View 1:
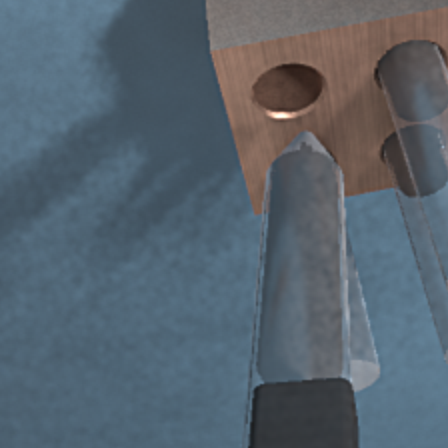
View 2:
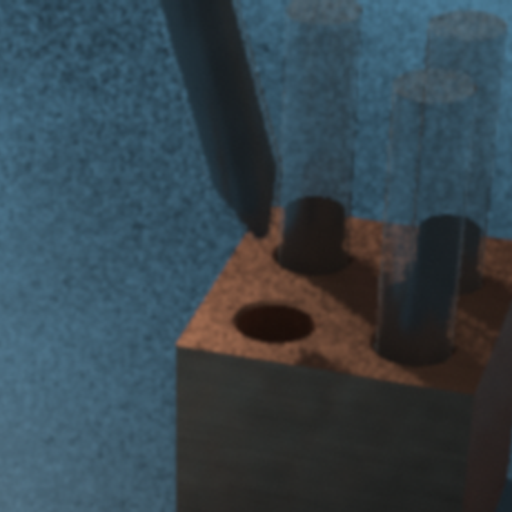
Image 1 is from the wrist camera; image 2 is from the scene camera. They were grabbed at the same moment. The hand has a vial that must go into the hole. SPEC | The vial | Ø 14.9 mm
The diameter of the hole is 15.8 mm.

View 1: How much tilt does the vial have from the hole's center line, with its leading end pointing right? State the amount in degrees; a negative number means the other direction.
8

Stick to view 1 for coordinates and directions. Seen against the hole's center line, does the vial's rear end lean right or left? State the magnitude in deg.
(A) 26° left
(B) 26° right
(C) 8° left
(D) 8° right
C

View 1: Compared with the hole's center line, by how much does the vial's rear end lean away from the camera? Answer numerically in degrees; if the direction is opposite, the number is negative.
-13

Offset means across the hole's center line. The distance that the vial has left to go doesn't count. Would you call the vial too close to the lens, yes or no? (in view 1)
Yes

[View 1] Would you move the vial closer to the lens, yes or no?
No

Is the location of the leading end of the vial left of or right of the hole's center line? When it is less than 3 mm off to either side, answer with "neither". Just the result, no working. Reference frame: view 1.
neither
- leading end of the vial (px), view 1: (305, 138)
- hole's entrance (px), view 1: (289, 91)
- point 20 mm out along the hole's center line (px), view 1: (302, 159)
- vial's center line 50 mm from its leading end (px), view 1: (300, 337)
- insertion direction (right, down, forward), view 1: [-0.16, -0.67, 0.72]
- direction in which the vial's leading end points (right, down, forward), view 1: [0.00, -0.52, 0.86]
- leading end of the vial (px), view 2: (261, 236)
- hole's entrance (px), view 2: (275, 321)
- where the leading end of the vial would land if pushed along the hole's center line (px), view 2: (259, 314)
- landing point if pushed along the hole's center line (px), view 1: (293, 78)

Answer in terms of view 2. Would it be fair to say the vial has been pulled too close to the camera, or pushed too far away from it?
pushed

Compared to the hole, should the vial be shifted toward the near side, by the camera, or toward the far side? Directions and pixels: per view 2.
Toward the near side, 2 mm.
